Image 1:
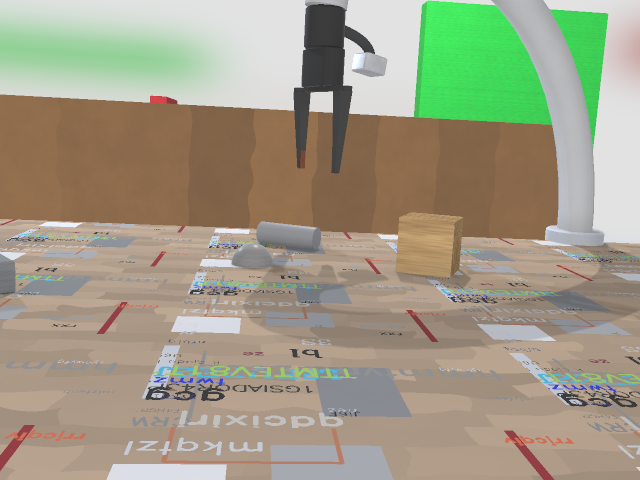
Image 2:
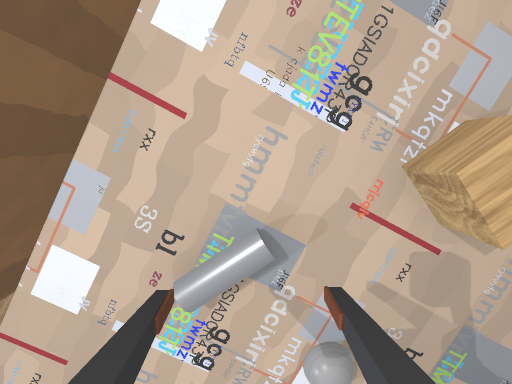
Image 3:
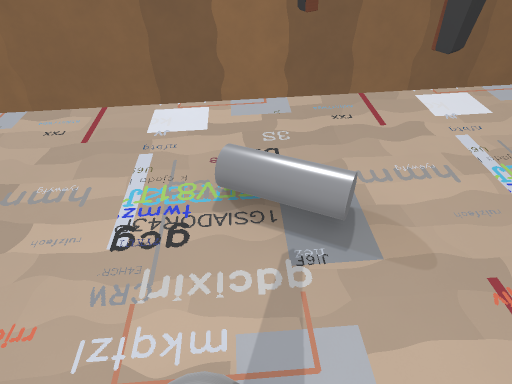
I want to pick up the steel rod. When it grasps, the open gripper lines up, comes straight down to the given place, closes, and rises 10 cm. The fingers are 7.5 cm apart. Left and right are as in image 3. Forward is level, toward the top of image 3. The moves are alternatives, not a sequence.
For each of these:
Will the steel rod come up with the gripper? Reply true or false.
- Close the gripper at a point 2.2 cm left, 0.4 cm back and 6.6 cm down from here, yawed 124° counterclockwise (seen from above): false
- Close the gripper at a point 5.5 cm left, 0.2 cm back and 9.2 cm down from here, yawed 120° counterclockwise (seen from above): true
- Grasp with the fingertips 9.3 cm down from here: false
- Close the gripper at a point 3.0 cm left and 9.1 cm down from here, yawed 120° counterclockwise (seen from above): true
